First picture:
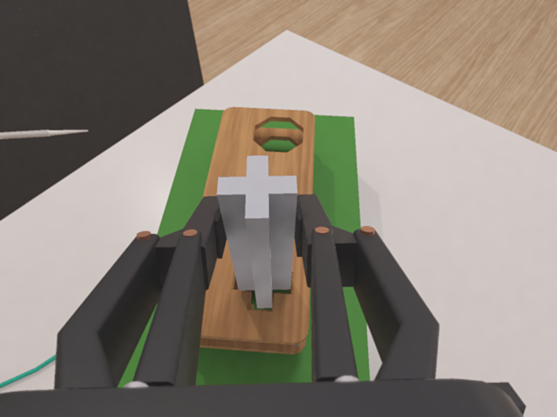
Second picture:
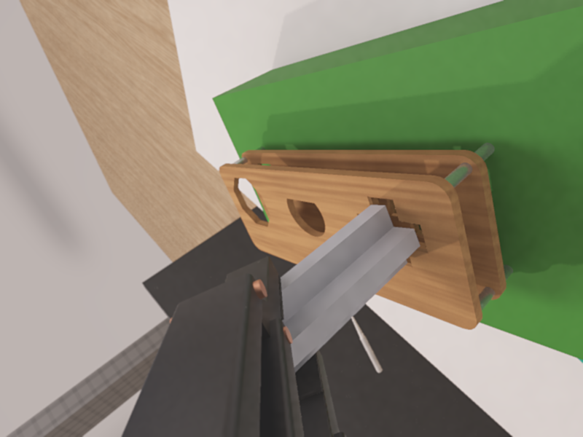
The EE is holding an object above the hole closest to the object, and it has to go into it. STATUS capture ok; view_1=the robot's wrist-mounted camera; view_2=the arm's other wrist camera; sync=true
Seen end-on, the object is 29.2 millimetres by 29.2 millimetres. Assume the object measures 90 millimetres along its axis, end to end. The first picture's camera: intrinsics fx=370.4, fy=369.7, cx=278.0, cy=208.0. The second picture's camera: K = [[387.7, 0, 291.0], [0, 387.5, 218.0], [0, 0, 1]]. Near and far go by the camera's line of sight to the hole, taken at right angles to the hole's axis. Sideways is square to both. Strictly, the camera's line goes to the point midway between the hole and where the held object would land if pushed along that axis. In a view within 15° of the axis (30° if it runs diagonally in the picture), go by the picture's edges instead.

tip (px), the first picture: [264, 283]
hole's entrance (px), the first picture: [262, 281]
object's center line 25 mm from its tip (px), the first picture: [263, 263]
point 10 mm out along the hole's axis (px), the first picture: [262, 273]
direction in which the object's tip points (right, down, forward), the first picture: [0.00, 0.57, 0.82]
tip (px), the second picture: [389, 234]
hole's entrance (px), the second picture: [389, 231]
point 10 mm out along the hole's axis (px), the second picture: [375, 244]
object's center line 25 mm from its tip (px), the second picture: [351, 267]
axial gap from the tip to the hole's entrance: 3.0 mm
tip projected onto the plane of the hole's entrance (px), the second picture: [393, 230]
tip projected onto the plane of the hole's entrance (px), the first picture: [264, 285]

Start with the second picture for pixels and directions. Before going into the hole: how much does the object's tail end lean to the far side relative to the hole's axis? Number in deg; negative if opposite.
0

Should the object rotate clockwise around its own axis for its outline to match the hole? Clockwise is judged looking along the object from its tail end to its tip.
yes

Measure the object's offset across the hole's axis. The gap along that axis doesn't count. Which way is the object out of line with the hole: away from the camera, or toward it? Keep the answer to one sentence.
It is out of line toward the camera.

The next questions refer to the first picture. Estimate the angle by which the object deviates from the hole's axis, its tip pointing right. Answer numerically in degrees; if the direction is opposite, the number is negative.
0
